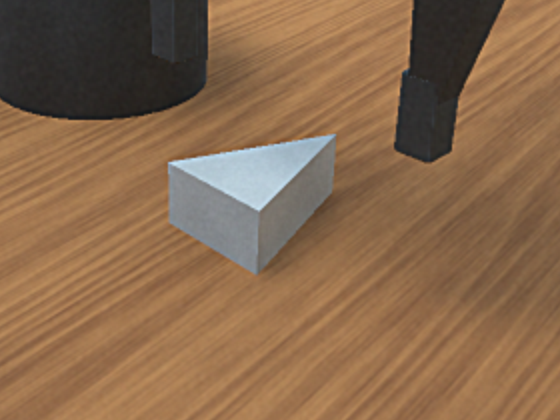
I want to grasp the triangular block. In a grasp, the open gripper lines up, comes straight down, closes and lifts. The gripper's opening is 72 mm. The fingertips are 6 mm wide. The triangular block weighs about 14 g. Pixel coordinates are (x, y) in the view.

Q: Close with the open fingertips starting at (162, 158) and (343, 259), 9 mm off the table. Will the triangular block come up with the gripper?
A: Yes.
